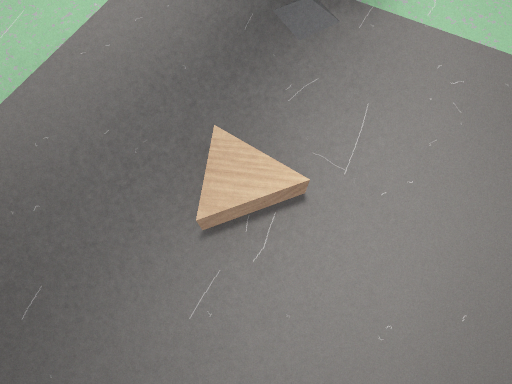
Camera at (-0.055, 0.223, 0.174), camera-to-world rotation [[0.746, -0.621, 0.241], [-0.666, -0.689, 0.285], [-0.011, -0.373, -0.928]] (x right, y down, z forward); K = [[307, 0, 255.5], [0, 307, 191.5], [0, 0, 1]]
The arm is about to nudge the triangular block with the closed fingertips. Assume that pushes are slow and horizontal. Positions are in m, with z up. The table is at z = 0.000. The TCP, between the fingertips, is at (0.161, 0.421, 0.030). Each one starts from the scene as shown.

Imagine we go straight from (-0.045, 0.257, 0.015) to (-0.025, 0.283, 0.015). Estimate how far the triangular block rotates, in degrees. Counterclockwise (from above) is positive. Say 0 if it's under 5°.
-29

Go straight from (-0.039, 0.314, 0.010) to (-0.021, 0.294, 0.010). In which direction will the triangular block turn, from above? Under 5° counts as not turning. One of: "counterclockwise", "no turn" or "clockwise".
no turn
